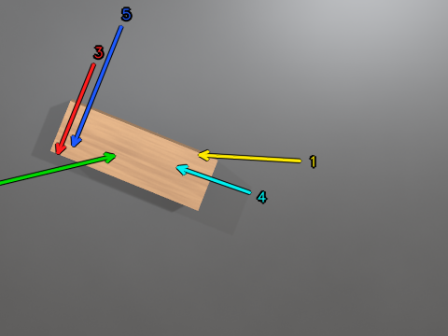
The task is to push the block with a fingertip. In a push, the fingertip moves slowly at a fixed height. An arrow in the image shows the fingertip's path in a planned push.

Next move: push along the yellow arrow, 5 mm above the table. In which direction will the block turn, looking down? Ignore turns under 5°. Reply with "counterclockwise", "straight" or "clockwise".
straight
